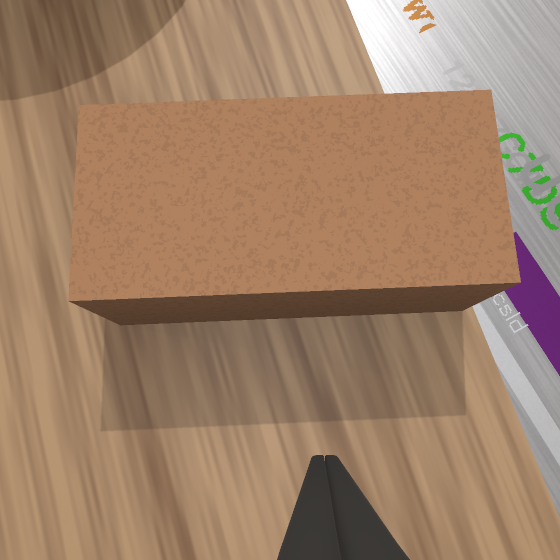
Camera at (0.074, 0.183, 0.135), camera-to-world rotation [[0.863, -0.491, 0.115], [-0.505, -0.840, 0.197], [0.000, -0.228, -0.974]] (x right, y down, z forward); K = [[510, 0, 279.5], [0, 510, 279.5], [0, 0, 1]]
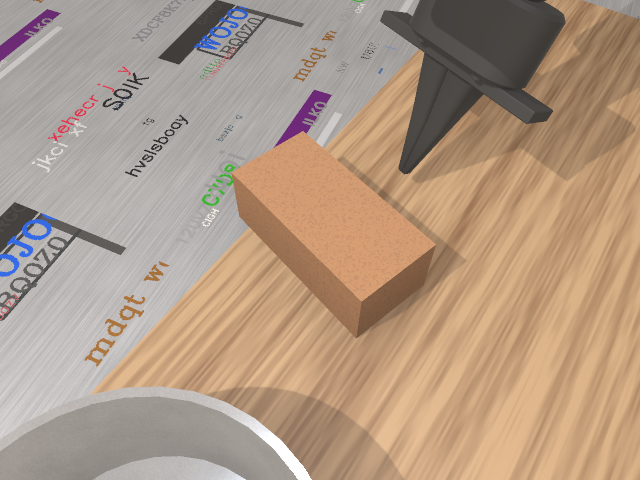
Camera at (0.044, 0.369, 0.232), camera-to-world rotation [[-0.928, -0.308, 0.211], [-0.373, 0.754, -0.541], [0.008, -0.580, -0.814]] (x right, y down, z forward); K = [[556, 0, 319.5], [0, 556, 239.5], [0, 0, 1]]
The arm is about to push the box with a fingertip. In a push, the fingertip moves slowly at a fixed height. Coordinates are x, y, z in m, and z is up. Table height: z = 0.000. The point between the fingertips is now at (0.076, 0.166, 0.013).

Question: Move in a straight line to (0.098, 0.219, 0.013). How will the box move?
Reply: It slides along with almost no turn.

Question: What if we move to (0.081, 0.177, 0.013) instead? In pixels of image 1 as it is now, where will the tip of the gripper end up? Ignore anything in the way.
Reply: (316, 408)
